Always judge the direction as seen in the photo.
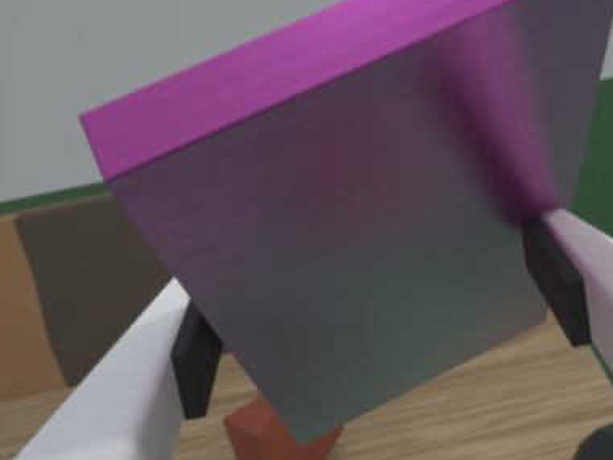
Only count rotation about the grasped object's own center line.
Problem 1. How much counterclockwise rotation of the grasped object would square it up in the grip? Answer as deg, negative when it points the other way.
-16.4
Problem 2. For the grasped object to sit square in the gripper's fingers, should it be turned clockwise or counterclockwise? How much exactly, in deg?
16.4 degrees clockwise
